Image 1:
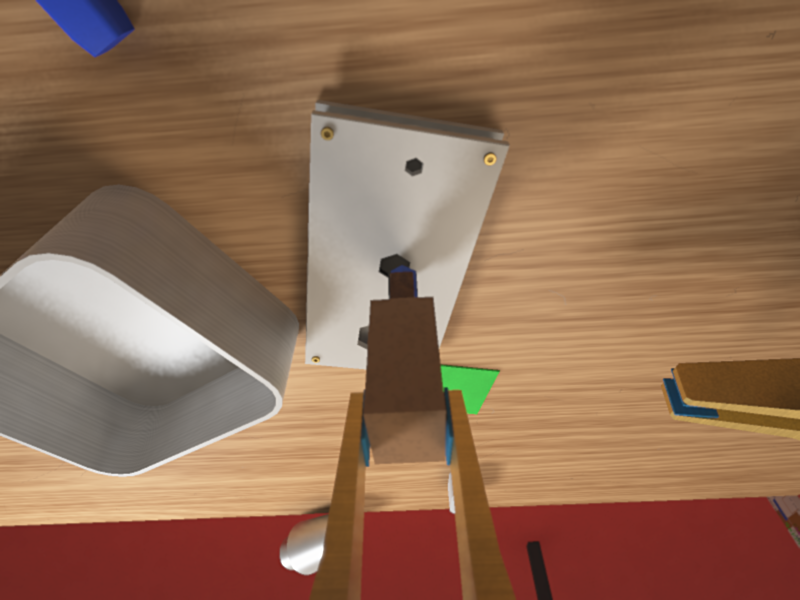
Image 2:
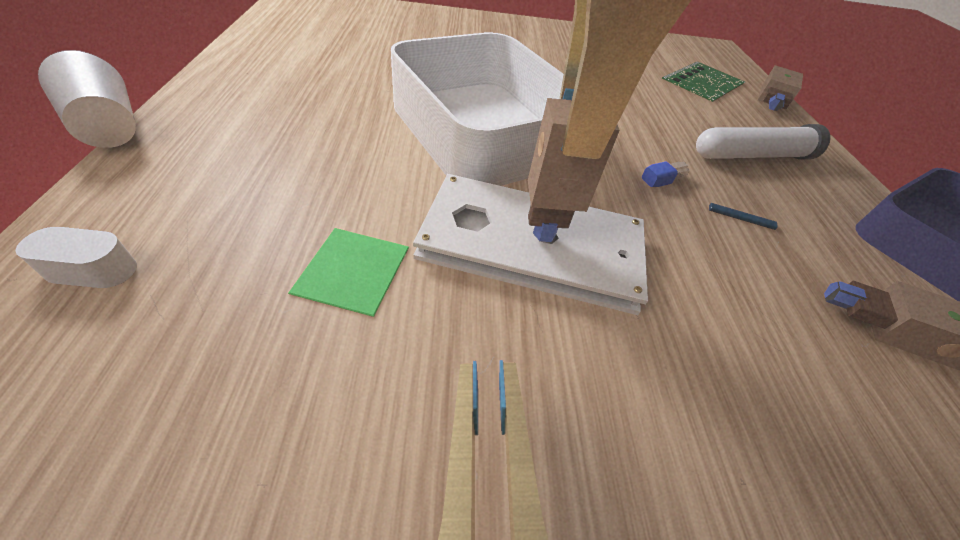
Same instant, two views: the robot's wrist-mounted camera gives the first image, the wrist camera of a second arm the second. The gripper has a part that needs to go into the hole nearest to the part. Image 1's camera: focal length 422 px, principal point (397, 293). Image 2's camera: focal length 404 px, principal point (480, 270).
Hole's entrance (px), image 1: (394, 267)
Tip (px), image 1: (402, 277)
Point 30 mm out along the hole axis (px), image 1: (394, 317)
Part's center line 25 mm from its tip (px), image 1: (404, 319)
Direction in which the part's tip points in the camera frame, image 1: [-0.01, -0.67, 0.74]
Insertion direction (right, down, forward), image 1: [-0.01, -0.67, 0.74]
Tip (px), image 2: (544, 234)
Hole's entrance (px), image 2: (546, 235)
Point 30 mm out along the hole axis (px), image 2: (559, 195)
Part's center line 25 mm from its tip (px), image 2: (554, 200)
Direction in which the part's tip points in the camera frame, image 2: [-0.11, 0.65, 0.75]
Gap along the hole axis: 4 mm
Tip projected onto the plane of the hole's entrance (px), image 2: (542, 239)
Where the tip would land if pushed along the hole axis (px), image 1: (402, 271)

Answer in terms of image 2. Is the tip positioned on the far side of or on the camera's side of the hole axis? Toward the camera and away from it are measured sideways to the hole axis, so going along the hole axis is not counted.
Camera's side

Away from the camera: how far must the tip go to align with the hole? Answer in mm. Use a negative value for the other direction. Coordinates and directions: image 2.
4

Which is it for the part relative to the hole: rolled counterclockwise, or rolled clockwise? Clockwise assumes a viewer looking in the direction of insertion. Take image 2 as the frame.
Counterclockwise

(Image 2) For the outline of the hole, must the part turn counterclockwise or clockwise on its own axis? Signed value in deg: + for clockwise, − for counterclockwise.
13

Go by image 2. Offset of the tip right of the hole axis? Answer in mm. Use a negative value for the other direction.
-2
